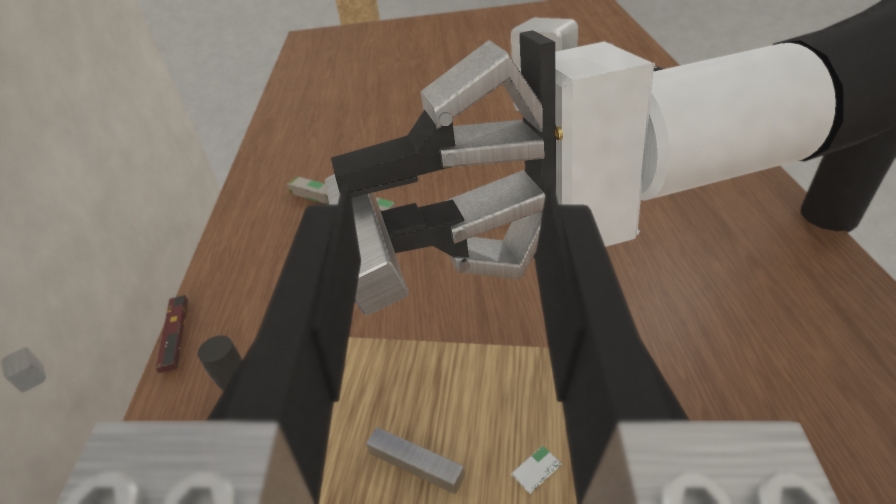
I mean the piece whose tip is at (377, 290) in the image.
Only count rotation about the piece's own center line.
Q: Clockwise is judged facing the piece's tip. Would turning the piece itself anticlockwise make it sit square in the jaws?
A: no

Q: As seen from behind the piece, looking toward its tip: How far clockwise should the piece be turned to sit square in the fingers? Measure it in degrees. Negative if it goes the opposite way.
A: -14

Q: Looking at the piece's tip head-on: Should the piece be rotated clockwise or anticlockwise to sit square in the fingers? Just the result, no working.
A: clockwise

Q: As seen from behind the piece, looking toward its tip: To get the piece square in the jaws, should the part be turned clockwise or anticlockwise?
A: anticlockwise
